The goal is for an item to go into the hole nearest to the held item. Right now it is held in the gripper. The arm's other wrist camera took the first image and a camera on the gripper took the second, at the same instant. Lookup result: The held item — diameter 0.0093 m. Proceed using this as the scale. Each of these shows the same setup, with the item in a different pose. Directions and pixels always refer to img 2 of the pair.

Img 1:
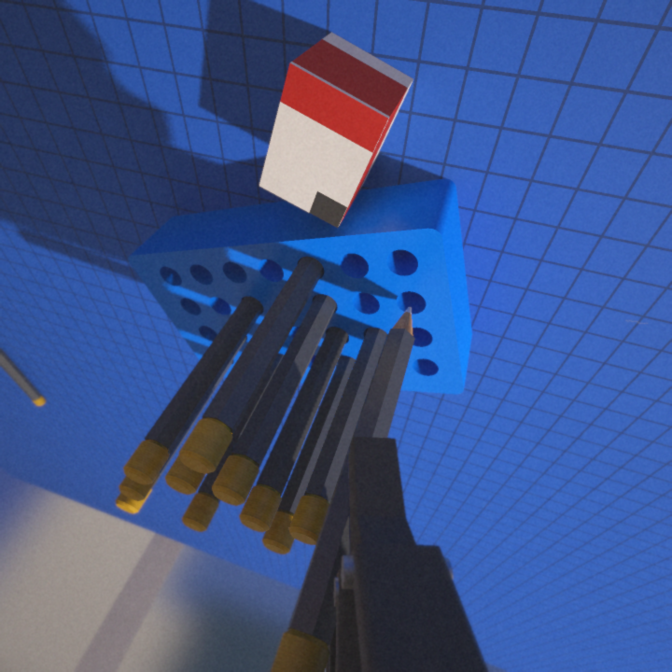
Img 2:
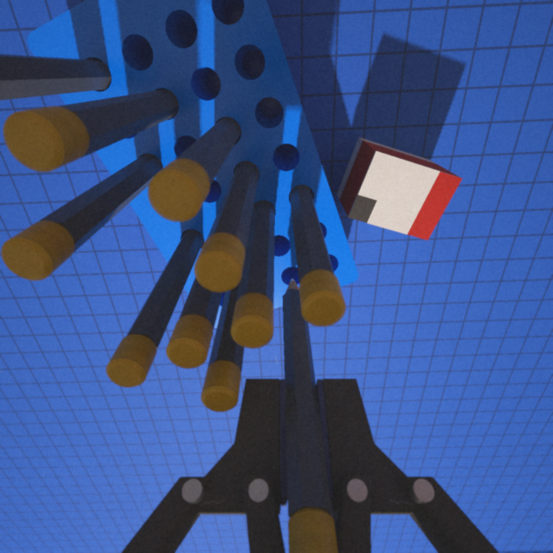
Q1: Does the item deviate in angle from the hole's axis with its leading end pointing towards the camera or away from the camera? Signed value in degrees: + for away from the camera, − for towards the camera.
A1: 0

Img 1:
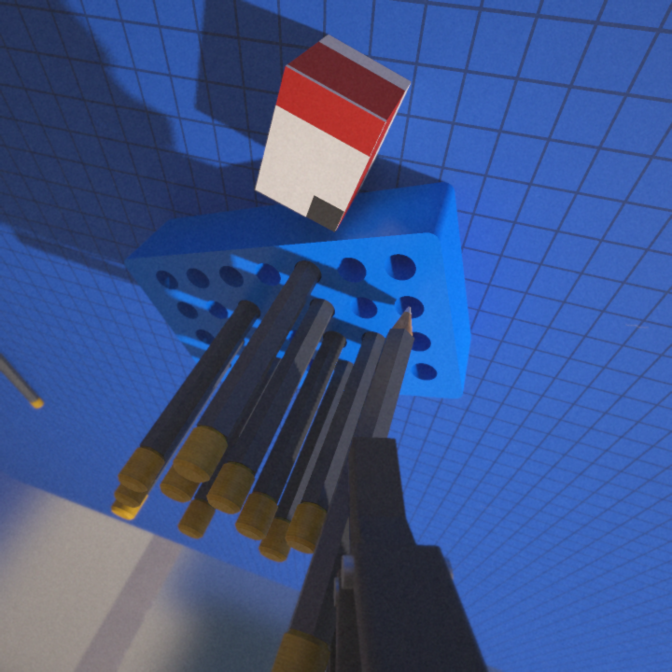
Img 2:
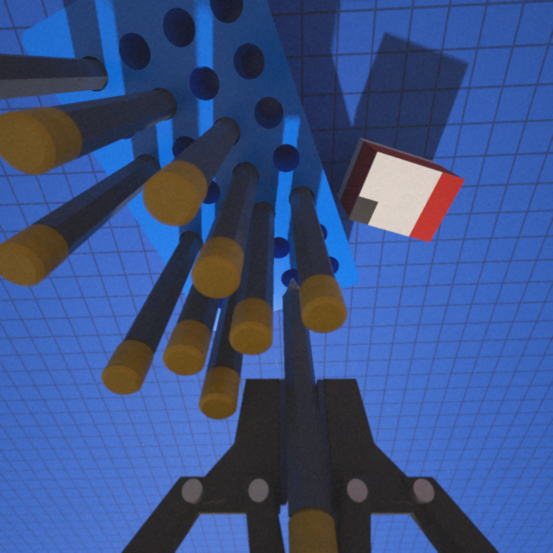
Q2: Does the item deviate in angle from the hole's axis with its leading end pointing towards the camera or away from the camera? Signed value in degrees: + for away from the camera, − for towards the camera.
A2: 0

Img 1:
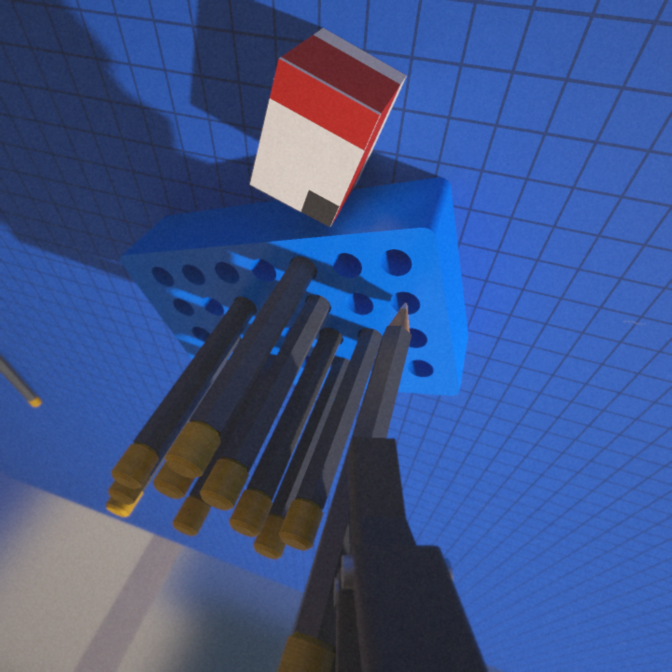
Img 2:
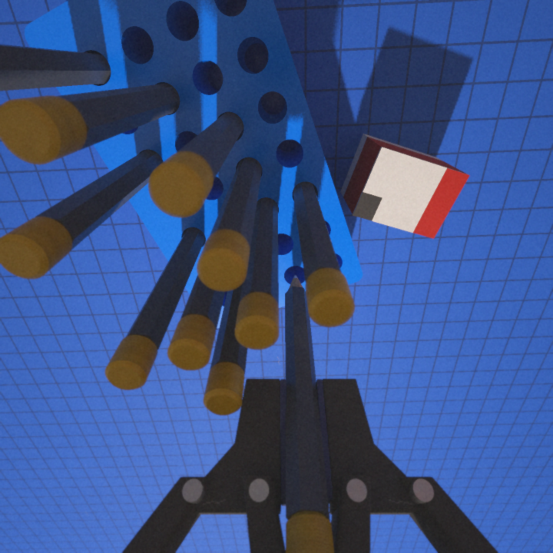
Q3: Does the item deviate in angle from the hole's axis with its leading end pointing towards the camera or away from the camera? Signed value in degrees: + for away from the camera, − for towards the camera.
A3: -1

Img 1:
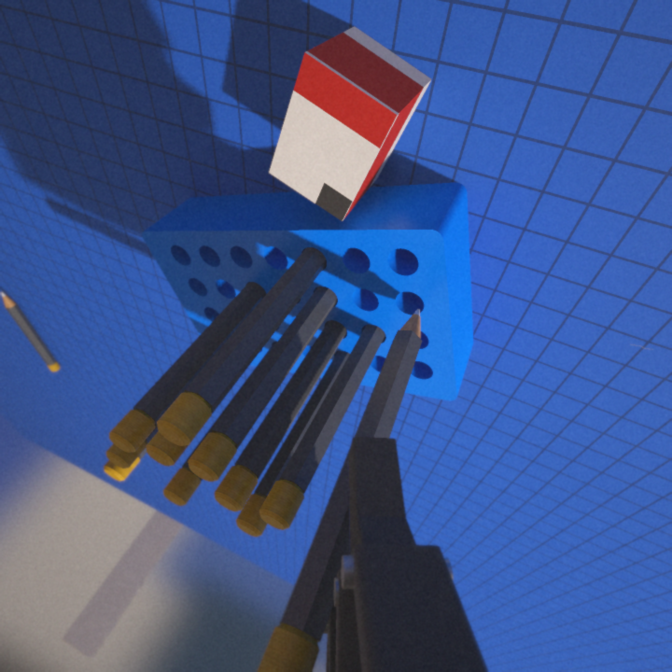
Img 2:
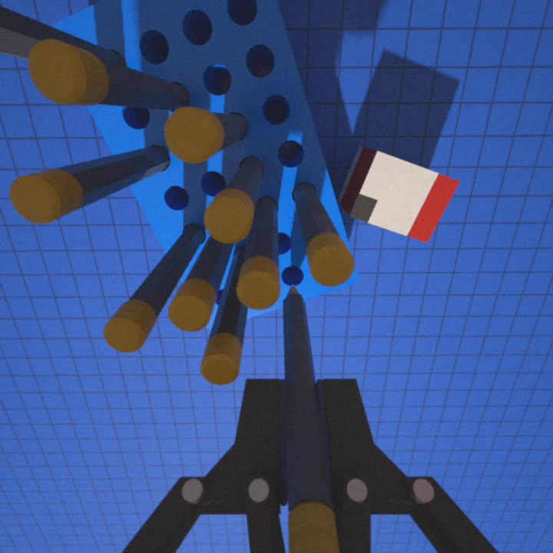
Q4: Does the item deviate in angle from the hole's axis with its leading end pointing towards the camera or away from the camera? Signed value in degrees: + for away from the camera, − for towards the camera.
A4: -3
